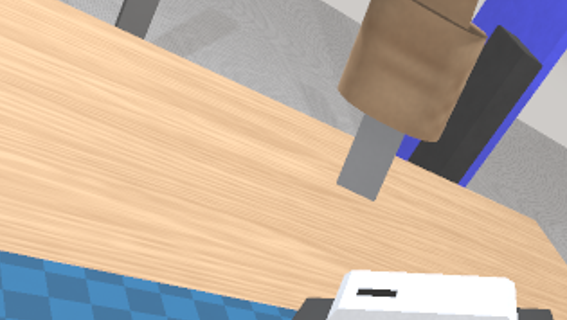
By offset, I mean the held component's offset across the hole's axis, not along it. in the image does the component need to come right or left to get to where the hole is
right
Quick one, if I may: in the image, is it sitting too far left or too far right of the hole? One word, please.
left
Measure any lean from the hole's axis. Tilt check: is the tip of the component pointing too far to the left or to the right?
left
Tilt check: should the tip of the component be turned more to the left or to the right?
right
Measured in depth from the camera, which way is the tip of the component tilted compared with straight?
Away from the camera
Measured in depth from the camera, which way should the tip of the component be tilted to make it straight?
Toward the camera
